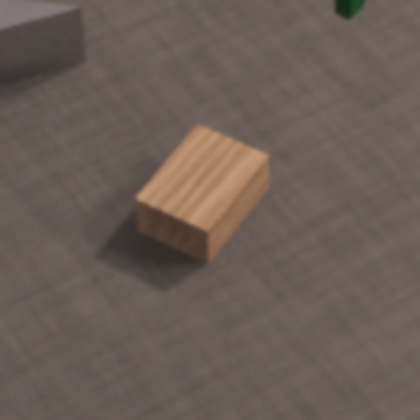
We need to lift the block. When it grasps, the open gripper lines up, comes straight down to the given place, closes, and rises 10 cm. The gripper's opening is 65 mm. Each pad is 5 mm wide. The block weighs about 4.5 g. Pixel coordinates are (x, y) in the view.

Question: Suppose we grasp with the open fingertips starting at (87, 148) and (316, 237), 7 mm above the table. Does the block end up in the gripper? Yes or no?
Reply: Yes
